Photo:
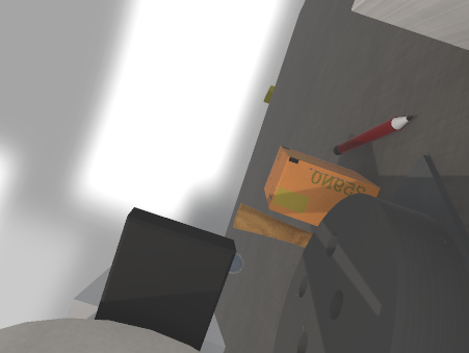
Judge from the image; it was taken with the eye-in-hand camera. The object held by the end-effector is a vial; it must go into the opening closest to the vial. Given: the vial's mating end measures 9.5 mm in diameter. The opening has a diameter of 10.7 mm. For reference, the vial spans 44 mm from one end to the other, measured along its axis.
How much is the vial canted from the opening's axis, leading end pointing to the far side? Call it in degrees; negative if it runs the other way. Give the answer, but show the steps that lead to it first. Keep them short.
If it were straight, the vial would be seen about 82° from end-on
It's seen about 78° from end-on
Its back end leans 82 - 78 = 4° to the near side, so its leading end points to the far side
So: 4
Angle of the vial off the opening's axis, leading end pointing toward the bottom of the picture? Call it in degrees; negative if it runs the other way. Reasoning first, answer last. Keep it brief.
Leading end at (242, 266)
10 mm back along its center line: (222, 259)
If it were straight, that would be at (222, 259)
The difference has a component of 0.5 px toward the bottom of the picture
At about 2.19 px/mm, that's 0.5 / 2.19 = 0.2 mm
Its back end leans asin(0.2 / 10) = 1° that way, so its leading end points toward the top of the picture
So: -1
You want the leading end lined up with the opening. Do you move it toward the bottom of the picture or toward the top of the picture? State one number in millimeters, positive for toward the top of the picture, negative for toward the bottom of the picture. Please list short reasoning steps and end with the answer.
Leading end at (242, 266), opening at (303, 286)
Gap along the axis ≈ 29.2 mm
Pushed straight in, it lands at (302, 287)
Its miss has a component of 1.3 px toward the bottom of the picture
Scale that way ≈ 2.2 px/mm
Offset = 1.3 / 2.2 = 0.6 mm
So: 0.6
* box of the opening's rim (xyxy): [298, 274, 307, 297]
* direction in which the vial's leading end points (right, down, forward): [0.95, 0.32, 0.05]
